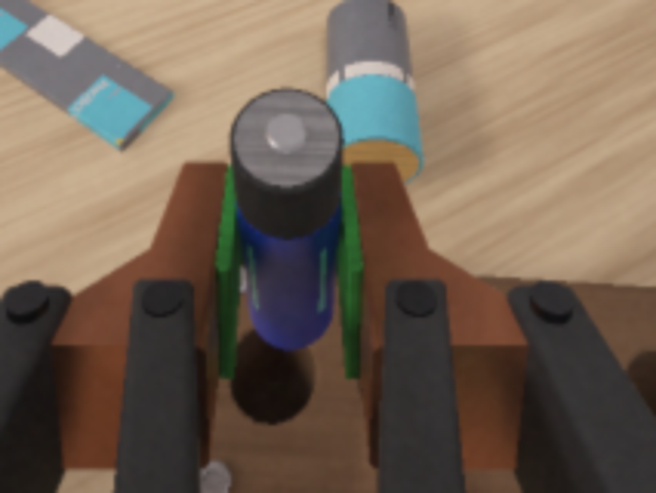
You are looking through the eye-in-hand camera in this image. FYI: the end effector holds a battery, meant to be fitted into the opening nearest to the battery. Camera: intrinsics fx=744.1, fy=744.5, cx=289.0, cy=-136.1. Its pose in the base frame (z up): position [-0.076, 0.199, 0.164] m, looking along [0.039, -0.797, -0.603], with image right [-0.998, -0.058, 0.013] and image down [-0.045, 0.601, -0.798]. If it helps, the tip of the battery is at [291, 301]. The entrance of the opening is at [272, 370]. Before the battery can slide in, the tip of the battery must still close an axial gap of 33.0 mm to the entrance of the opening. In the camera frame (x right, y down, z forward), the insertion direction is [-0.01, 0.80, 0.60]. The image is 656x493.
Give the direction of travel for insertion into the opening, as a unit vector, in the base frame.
[0.00, 0.00, -1.00]
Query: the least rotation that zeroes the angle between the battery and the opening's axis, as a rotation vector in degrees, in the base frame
[2, -1, 0]
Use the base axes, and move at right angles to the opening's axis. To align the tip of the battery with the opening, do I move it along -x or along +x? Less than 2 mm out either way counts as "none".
+x
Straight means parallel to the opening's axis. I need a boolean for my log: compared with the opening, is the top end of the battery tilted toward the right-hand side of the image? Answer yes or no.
no
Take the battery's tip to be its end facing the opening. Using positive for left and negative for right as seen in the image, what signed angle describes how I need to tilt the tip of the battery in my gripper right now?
2°
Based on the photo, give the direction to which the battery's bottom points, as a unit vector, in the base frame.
[-0.03, -0.03, -1.00]
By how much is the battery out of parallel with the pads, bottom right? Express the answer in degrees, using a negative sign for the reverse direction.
1
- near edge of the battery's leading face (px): [291, 350]
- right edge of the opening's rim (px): [316, 371]
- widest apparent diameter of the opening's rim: 100 px
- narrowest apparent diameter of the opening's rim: 87 px
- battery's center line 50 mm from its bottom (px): [286, 135]
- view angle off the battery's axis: 21°
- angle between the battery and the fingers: 67°
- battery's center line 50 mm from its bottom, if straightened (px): [297, 124]
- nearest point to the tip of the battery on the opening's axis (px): [272, 294]
